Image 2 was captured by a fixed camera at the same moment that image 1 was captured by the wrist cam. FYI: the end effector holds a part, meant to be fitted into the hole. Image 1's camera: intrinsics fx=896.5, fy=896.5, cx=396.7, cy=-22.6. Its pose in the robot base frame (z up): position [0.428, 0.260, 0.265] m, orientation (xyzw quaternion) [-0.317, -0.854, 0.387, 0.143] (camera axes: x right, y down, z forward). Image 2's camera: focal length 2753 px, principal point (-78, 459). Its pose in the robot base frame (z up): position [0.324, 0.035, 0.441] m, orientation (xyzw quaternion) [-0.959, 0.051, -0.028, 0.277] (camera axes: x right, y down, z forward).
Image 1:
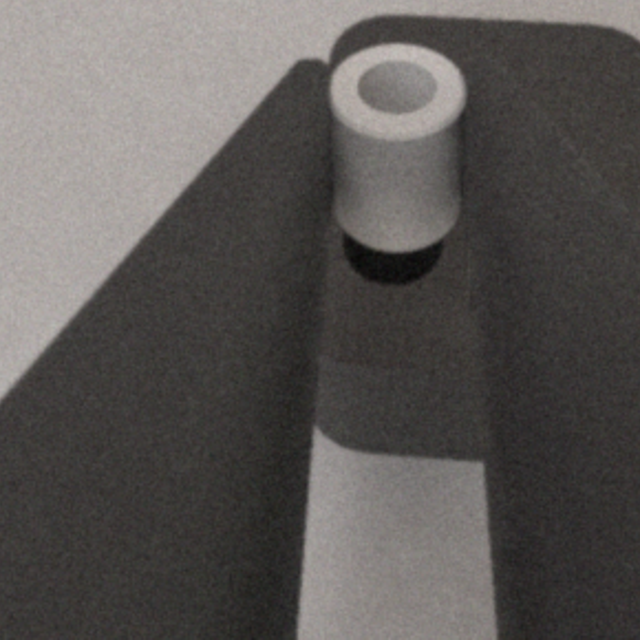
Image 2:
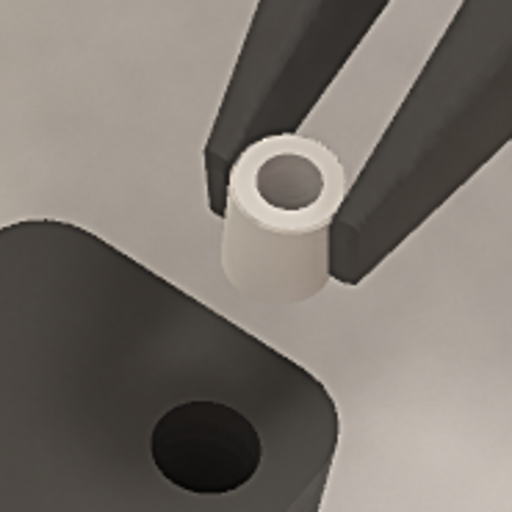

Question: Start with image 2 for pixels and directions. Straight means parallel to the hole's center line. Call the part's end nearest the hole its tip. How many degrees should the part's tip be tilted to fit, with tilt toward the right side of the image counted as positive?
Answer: -2.0°
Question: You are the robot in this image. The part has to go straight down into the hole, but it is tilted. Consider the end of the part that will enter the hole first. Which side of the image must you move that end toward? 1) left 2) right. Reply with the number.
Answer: 1
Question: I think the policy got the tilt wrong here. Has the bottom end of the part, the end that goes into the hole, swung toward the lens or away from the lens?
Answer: away
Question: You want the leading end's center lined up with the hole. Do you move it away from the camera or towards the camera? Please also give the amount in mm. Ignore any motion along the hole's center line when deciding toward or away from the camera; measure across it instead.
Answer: towards, 11.0 mm
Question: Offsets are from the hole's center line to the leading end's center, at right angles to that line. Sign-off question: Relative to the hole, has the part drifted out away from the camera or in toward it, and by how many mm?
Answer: Out away from the camera, 11.0 mm
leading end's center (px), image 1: (397, 199)
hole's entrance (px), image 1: (392, 239)
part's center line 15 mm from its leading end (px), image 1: (397, 91)
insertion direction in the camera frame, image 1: [0.00, 0.75, 0.66]
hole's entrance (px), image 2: (205, 447)
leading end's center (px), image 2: (277, 256)
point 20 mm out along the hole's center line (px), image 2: (225, 353)
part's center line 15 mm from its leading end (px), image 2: (288, 185)
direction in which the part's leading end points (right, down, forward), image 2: [0.03, 0.46, 0.89]
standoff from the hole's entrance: 25.6 mm
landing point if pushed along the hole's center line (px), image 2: (249, 380)
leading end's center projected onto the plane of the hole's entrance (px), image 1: (397, 322)
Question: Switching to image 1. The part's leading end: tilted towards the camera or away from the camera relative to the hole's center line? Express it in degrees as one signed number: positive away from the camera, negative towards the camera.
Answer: -5.9
